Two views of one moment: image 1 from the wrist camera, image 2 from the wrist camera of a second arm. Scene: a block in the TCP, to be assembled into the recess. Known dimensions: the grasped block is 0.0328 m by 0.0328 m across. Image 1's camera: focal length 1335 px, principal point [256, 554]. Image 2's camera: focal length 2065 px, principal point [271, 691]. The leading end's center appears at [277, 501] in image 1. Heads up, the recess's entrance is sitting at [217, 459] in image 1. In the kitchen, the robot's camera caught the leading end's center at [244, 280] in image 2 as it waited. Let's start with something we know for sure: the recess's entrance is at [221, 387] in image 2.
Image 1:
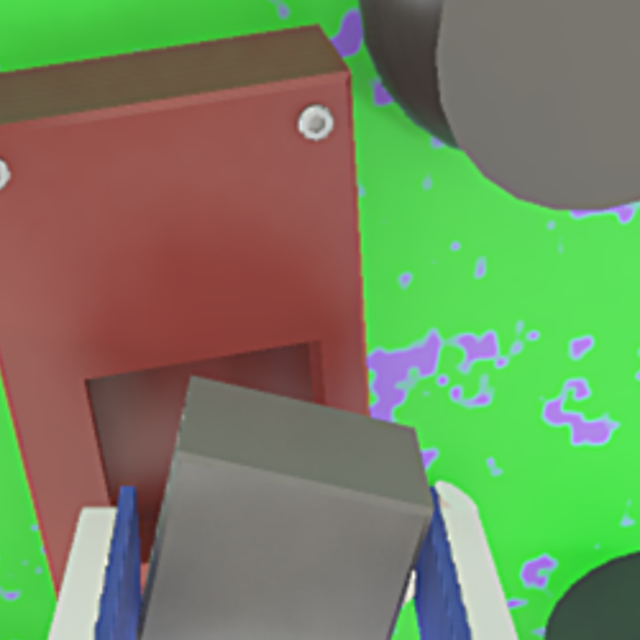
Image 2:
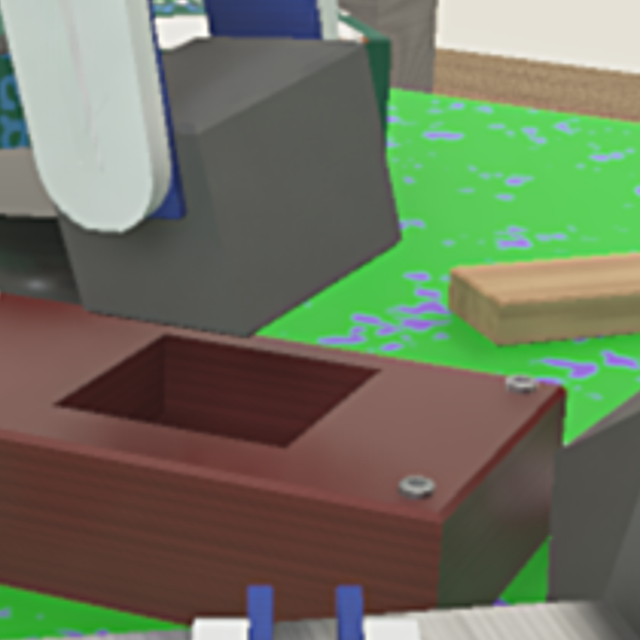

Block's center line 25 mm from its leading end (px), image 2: [202, 109]
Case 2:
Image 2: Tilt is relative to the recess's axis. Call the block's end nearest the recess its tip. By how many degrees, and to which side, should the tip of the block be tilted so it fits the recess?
14° to the left
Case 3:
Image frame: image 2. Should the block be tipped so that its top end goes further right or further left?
right
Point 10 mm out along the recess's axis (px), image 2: [222, 319]
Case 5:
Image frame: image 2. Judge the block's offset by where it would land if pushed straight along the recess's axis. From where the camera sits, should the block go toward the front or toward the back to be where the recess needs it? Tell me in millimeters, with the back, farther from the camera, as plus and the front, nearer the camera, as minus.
-6 mm
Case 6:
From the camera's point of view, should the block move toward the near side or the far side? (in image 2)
Toward the near side.
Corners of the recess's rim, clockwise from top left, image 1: [83, 379], [320, 339], [336, 530], [122, 567]
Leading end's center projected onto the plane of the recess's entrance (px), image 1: [262, 451]
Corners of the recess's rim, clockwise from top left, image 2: [50, 405], [165, 333], [382, 369], [285, 448]
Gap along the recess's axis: 14 mm
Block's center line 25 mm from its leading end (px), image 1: [275, 580]
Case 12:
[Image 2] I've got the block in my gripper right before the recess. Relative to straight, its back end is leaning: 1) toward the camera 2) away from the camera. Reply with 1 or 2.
1
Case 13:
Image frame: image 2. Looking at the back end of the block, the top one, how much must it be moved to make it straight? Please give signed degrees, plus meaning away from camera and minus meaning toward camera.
+4°
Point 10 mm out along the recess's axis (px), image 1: [226, 495]
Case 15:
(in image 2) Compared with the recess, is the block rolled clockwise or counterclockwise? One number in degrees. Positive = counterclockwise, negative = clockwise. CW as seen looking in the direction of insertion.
-20
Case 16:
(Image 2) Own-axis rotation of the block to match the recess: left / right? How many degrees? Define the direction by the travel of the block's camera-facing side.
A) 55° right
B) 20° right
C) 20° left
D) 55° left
B
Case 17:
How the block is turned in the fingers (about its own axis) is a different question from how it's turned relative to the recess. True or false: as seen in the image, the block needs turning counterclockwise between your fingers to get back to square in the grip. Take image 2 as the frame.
True
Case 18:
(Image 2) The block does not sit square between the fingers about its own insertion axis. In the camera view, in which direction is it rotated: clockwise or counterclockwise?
Clockwise
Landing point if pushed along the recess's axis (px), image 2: [242, 372]
